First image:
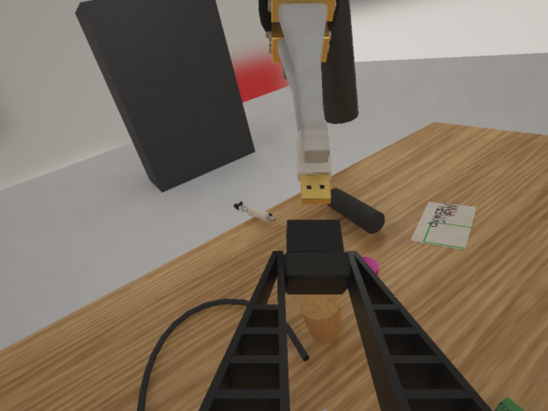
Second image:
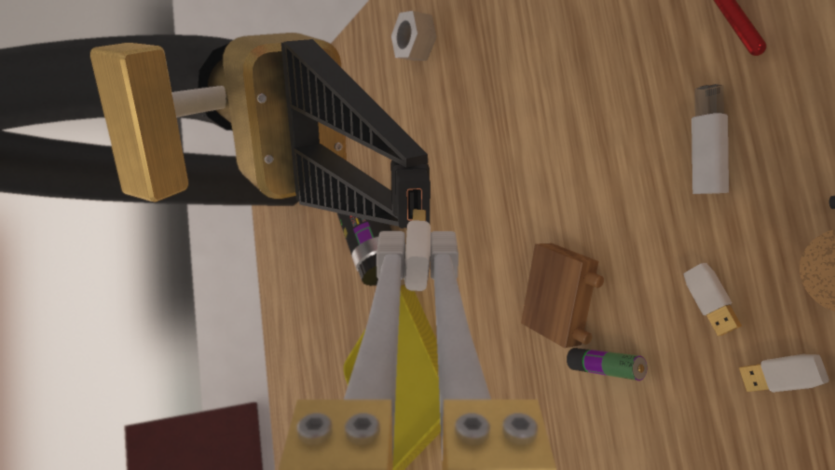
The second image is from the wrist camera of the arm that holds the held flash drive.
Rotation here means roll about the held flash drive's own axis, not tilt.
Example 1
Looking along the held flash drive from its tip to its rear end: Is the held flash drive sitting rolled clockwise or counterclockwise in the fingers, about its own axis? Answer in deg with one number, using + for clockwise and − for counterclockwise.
-4

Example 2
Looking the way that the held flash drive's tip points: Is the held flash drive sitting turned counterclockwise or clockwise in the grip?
clockwise

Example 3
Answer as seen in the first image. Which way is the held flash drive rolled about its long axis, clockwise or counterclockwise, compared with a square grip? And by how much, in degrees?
counterclockwise, 4 deg

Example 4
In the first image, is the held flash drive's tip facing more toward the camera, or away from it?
toward

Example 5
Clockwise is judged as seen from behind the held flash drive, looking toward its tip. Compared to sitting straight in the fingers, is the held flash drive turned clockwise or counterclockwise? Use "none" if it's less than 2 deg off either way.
clockwise
